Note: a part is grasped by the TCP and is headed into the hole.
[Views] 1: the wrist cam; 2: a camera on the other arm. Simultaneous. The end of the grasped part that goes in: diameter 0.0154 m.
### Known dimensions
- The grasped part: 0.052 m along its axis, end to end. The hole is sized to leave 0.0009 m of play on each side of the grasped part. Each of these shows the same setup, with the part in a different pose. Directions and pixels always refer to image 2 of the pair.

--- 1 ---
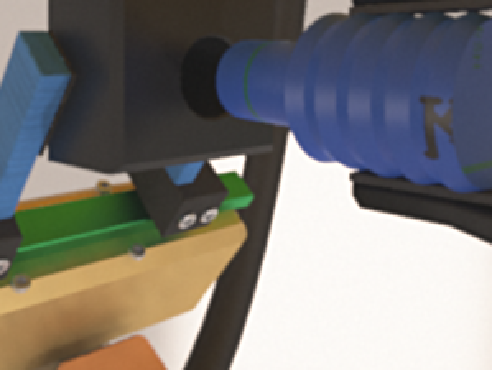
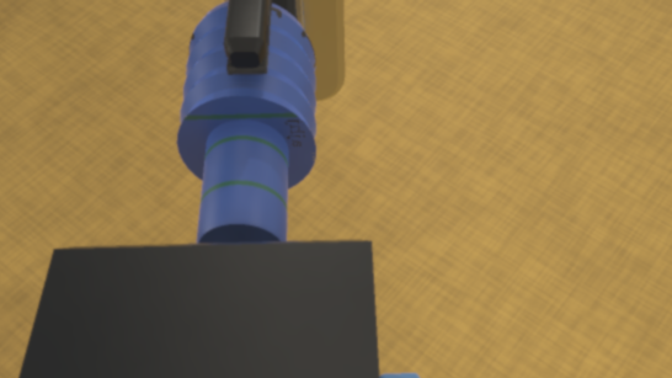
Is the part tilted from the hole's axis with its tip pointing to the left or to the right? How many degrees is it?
Right, 1 deg
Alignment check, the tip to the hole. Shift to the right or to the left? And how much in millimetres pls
Right, 1.8 mm
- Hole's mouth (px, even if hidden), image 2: (248, 304)
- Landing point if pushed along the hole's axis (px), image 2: (237, 305)

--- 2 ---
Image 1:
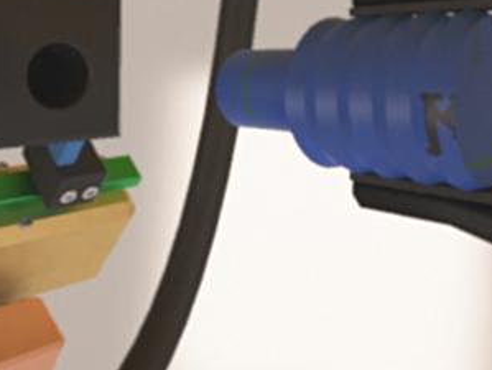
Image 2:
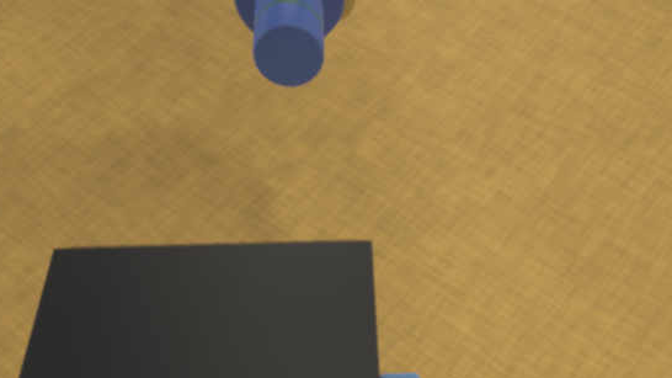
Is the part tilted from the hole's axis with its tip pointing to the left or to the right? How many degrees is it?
Right, 1 deg
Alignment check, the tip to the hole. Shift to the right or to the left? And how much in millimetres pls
Left, 5.0 mm
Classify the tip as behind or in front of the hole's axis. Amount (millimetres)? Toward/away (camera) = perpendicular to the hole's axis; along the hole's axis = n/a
In front, 1.1 mm
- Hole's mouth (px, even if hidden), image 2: (248, 304)
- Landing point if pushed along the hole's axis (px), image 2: (279, 302)

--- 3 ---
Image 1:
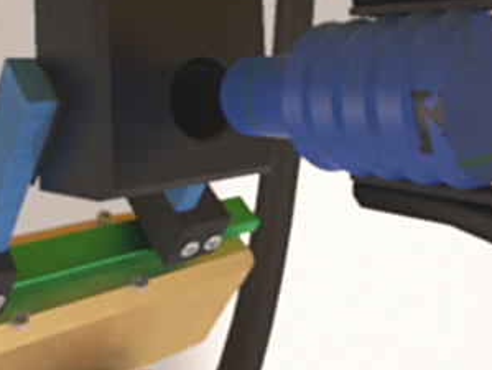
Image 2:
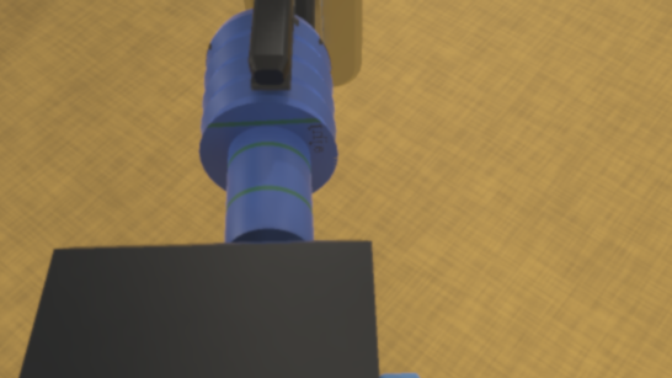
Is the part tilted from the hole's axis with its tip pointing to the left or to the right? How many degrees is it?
Right, 2 deg
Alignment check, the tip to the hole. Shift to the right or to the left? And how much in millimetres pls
Left, 3.0 mm
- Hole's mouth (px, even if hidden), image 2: (248, 304)
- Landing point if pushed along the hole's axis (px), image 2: (267, 304)

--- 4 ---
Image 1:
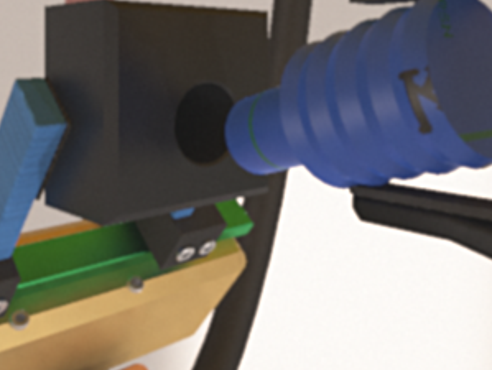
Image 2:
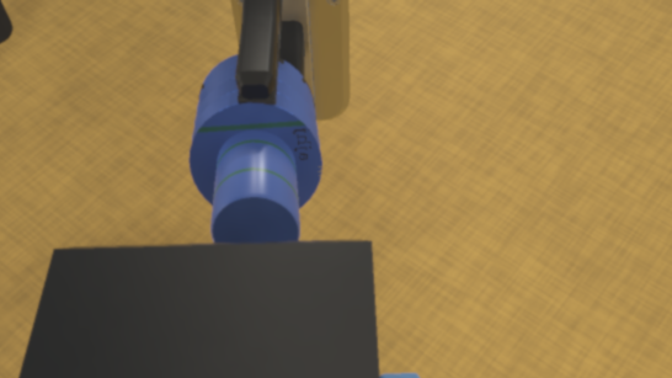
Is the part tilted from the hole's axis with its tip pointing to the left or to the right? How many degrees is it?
Right, 2 deg
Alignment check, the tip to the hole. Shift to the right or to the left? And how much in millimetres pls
Left, 0.5 mm
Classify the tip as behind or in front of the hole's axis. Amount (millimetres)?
In front, 1.6 mm
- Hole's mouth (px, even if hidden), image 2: (248, 304)
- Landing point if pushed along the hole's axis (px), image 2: (251, 299)
